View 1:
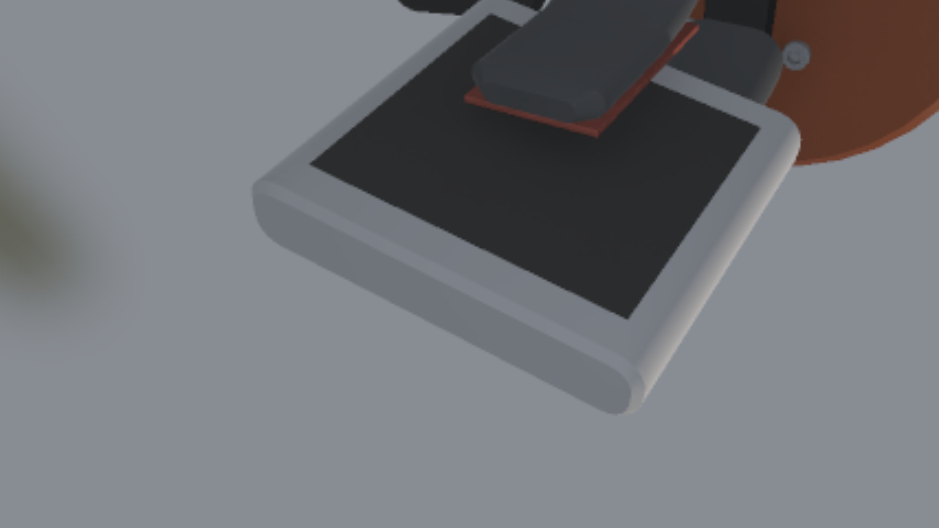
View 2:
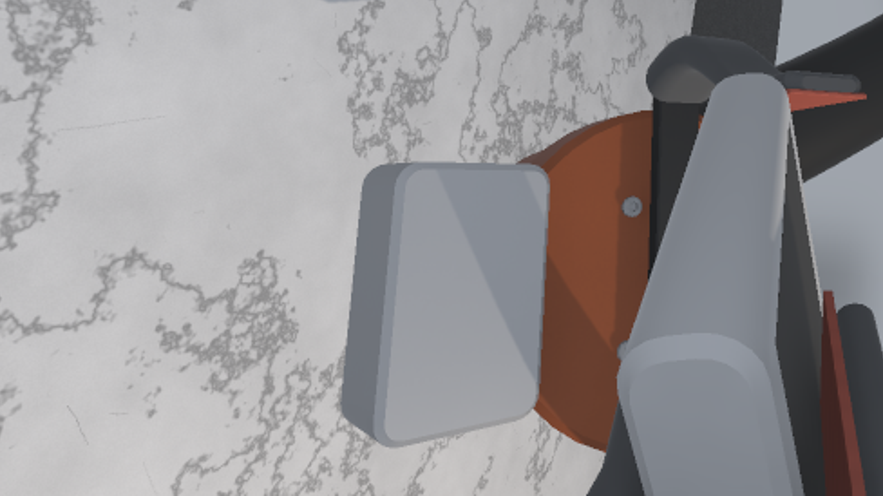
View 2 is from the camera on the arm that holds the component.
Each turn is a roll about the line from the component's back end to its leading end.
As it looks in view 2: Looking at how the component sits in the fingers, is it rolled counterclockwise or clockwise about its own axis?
counterclockwise

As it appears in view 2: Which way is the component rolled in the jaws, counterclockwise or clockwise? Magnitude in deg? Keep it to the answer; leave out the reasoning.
10 deg counterclockwise

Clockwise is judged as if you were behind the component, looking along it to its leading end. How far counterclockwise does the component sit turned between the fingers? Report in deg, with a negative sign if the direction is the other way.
10

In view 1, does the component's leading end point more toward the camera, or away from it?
toward
